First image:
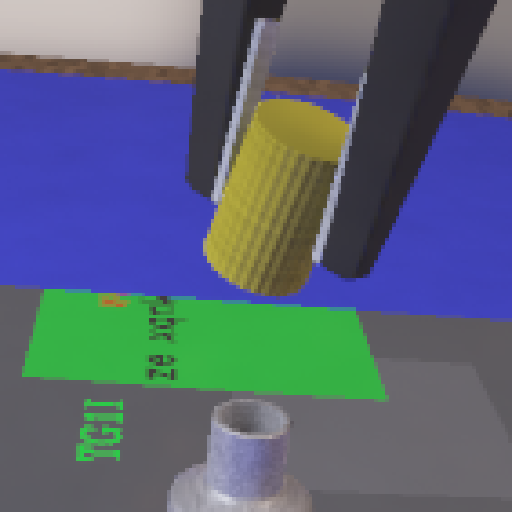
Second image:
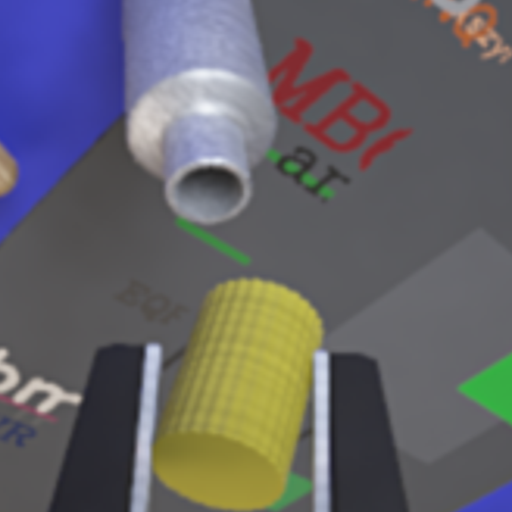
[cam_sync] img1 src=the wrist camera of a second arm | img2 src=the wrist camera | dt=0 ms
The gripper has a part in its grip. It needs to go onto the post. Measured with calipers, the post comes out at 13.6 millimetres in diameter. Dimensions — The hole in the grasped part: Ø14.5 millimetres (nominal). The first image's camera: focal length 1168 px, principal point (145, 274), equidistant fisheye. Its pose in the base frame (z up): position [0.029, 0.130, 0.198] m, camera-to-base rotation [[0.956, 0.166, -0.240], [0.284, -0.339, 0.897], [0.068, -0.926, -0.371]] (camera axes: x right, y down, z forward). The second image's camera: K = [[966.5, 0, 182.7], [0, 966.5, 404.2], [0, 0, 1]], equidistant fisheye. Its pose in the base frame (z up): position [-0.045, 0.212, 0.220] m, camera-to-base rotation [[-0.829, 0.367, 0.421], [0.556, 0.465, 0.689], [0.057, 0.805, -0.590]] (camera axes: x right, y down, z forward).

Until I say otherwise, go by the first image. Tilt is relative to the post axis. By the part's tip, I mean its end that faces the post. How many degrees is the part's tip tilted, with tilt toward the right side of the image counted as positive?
-14.2°
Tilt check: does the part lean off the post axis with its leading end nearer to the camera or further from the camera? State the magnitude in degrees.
12.6 degrees further
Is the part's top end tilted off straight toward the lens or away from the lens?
Toward the lens, 12.6 degrees.
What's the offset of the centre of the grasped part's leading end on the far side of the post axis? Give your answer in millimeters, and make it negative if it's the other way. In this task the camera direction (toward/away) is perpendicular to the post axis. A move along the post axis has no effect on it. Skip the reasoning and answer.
6
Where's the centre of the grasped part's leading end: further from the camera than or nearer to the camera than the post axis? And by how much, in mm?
6 mm further
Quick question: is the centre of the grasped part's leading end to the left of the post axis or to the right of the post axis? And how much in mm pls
2 mm left
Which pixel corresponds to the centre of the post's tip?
(252, 417)
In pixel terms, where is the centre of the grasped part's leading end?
(255, 261)
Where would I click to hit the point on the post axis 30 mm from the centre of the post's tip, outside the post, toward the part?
(271, 250)
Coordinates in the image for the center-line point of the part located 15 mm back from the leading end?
(286, 187)
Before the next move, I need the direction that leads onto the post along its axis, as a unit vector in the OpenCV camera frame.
[-0.07, 0.93, 0.37]
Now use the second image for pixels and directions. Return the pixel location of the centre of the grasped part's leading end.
(261, 323)
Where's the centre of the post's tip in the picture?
(208, 193)
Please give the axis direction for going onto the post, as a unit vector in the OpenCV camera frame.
[-0.06, -0.81, 0.59]
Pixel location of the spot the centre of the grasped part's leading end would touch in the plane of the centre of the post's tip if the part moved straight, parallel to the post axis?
(243, 203)
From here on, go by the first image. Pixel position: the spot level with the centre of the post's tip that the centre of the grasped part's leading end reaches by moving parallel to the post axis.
(240, 400)
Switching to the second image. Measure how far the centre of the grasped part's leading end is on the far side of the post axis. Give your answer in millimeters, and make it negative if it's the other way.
3
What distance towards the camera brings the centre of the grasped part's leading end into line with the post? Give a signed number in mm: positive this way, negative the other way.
3
